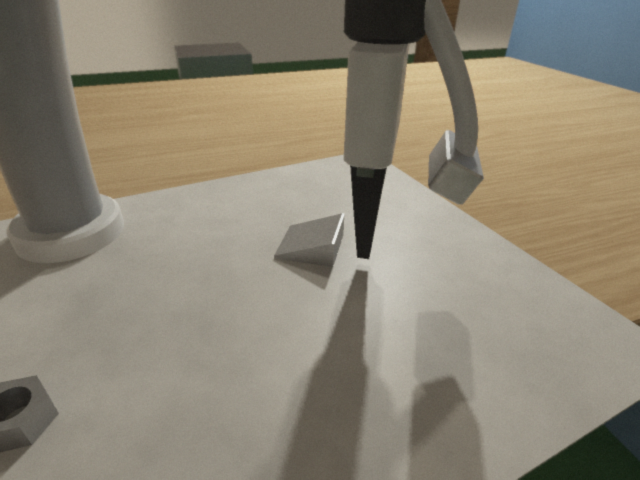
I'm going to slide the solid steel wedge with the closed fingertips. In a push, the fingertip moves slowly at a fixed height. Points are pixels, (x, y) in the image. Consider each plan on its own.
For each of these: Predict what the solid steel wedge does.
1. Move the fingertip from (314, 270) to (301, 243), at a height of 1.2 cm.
It slides, and turns clockwise by about 15° (seen from above).
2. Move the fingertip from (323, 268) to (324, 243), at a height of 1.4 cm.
It slides, and turns counterclockwise by about 15° (seen from above).
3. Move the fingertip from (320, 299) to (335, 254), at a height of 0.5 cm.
It slides, and turns counterclockwise by about 25° (seen from above).
